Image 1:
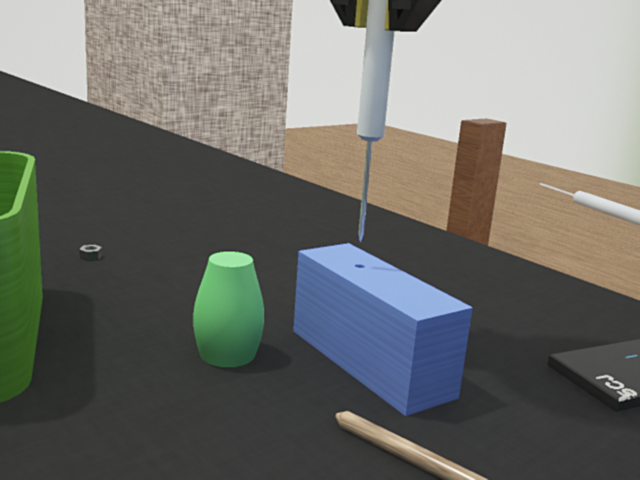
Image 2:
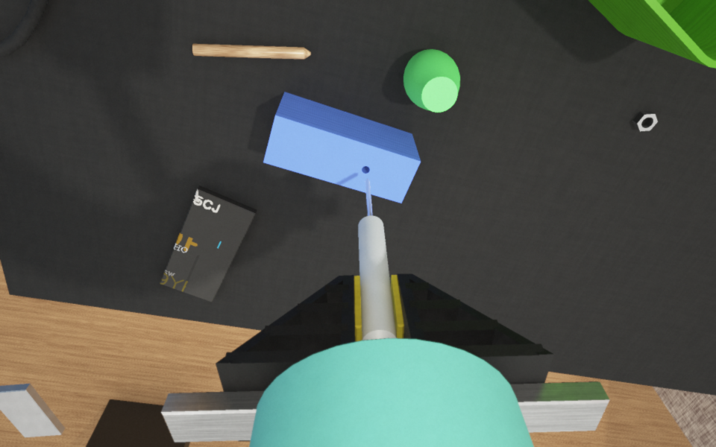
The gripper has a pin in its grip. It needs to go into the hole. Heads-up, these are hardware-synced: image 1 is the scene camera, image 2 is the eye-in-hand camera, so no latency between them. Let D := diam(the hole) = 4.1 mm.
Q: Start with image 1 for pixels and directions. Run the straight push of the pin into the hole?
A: Yes. It's lined up and straight, so guide it straight in.
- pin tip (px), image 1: (360, 241)
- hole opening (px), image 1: (359, 266)
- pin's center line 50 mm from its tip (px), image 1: (372, 112)
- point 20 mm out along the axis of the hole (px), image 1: (364, 217)
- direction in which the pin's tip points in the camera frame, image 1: [-0.07, 0.95, 0.32]
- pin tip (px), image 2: (367, 178)
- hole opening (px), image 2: (365, 169)
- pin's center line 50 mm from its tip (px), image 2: (371, 238)
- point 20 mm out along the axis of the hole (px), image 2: (367, 189)
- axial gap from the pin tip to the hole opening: 10.3 mm
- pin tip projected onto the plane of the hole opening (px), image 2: (366, 168)
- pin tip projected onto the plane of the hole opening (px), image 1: (358, 266)
